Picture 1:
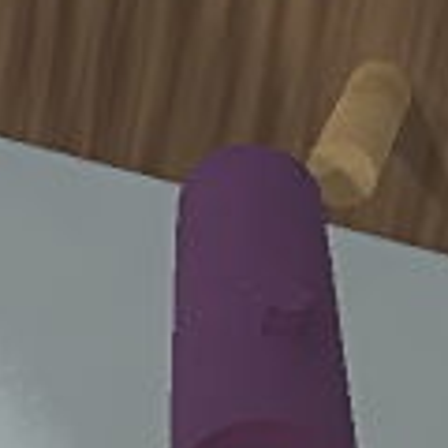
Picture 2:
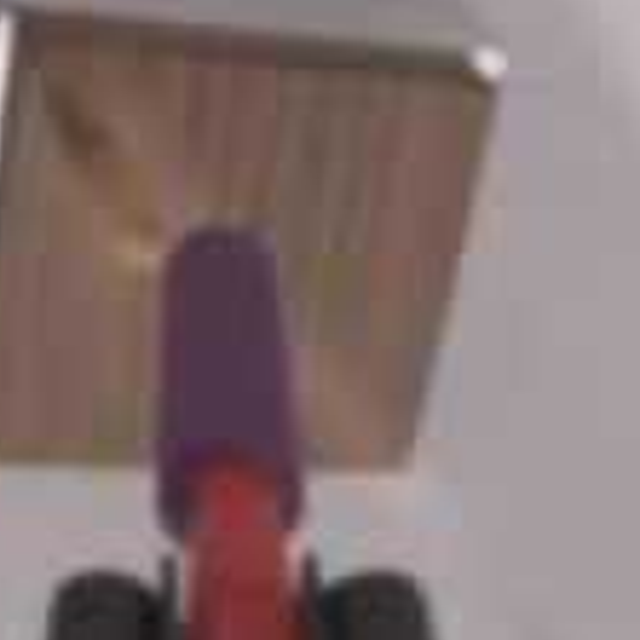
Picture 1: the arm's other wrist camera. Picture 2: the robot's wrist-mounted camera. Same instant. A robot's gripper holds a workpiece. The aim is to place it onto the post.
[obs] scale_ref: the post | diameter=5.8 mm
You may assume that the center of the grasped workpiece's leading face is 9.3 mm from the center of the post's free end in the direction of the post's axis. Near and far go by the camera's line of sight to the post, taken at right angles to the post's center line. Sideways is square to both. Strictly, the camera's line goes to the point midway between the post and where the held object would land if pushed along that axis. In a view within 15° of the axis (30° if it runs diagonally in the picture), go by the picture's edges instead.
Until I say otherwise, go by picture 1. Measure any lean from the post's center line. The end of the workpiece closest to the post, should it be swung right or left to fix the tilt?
It should be swung right.

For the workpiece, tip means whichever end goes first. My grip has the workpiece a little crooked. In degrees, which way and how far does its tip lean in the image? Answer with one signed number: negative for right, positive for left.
13°

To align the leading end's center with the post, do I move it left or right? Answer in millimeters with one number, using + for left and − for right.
-5.0

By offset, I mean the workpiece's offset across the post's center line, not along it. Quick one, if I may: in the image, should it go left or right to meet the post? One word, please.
right

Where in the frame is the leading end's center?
(250, 210)

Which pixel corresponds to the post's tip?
(340, 174)

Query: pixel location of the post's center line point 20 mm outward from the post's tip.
(291, 278)

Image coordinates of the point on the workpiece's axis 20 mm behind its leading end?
(256, 332)

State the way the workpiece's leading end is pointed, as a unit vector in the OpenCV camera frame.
[0.00, -0.27, 0.96]

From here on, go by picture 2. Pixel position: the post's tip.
(144, 242)

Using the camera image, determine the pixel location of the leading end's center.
(219, 276)

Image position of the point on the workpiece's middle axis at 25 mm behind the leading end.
(225, 399)

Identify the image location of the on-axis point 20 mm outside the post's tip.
(192, 329)

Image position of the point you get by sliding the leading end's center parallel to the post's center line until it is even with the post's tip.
(196, 239)

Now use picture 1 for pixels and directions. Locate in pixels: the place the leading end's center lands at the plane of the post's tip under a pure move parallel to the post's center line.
(274, 166)

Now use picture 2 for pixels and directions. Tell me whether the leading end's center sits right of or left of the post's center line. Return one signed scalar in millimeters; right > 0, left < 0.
4.8

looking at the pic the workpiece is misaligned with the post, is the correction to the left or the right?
to the left
